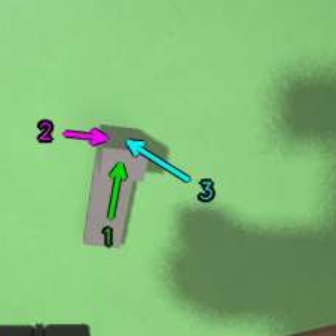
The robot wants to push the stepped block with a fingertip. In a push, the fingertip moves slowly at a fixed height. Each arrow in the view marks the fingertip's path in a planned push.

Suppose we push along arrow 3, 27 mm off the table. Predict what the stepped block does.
It slides, and turns counterclockwise by about 35° (seen from above).
